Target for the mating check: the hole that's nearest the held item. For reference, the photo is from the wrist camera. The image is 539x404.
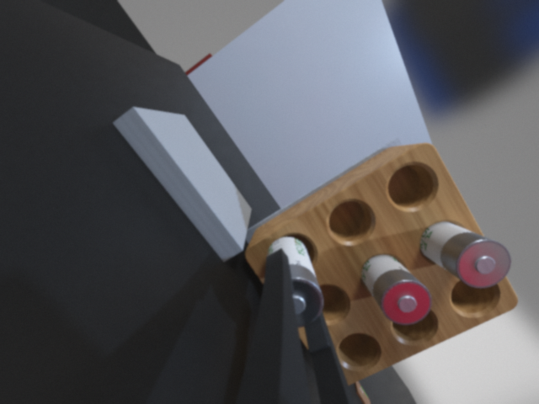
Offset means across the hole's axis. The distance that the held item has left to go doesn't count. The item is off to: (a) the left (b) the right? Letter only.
a

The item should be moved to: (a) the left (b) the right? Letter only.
b

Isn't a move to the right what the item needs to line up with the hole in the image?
Yes

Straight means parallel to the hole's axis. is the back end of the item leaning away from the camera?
yes

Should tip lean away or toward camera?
away

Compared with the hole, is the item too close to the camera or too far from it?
Too close

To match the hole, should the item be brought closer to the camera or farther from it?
Farther

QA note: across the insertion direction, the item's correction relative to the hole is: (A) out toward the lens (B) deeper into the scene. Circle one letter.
B

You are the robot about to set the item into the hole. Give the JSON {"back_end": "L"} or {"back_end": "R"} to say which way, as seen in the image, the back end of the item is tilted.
{"back_end": "R"}

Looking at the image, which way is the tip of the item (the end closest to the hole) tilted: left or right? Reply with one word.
left
